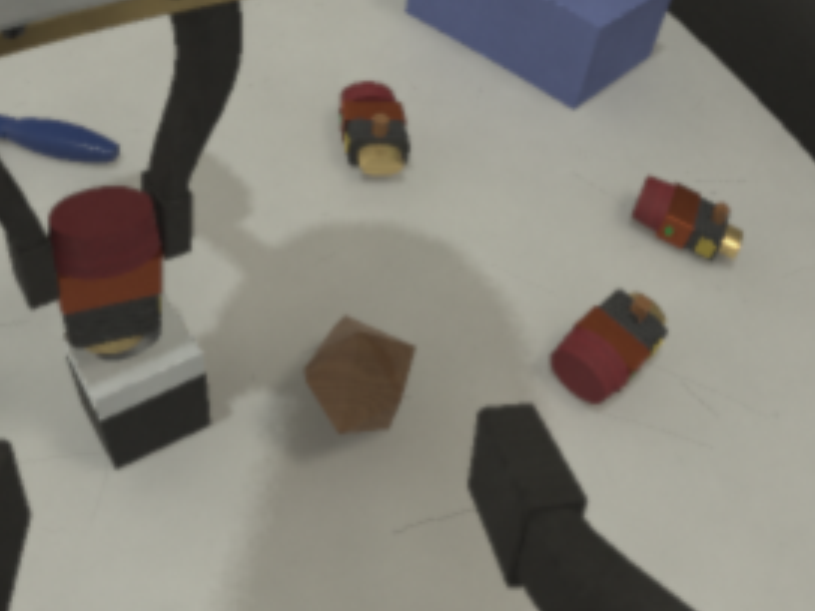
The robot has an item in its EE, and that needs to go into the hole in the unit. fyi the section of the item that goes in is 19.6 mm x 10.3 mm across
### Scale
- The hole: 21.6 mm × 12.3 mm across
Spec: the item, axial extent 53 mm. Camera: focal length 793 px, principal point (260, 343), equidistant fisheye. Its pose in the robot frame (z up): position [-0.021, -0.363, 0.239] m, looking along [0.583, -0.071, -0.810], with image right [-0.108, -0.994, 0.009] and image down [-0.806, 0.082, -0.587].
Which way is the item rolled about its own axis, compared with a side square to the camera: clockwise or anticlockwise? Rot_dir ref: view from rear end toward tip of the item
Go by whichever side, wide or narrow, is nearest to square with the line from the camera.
anticlockwise
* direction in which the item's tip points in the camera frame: [-0.07, 0.61, 0.79]
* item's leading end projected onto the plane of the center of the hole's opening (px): (115, 346)
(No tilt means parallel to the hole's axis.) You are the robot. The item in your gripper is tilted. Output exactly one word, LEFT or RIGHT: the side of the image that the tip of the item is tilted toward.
LEFT
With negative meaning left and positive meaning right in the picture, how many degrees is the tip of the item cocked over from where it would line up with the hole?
-4.0°
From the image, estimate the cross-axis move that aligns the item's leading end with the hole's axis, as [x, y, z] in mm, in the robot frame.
[2.0, -4.0, 0.0]
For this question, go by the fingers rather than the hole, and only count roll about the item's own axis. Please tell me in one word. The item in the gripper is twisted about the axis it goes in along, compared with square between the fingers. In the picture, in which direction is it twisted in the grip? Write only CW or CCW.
CW
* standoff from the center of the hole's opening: 3 mm
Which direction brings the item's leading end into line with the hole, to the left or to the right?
right
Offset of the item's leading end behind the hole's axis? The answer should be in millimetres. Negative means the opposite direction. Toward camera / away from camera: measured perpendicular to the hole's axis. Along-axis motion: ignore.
-1
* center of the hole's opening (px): (128, 340)
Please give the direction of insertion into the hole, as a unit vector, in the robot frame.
[0.00, 0.00, -1.00]
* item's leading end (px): (113, 339)
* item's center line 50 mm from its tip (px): (100, 218)
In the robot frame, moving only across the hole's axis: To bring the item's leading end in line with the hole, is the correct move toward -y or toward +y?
-y
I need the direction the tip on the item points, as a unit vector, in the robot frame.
[-0.02, 0.07, -1.00]
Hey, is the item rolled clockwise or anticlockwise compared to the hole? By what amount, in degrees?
clockwise, 10.7 degrees
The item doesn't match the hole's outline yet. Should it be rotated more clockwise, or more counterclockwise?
It should be rotated more counterclockwise.
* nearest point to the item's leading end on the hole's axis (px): (127, 333)
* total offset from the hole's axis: 4 mm
